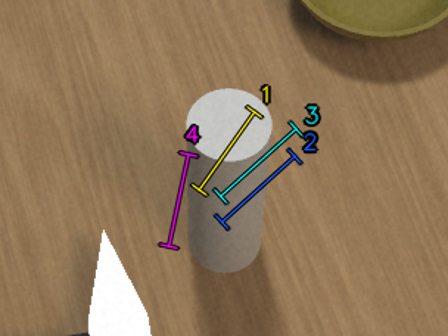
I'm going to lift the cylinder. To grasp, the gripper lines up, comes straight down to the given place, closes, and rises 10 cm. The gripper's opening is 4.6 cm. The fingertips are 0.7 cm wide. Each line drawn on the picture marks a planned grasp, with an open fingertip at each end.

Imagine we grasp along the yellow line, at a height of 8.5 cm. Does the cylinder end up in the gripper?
Yes
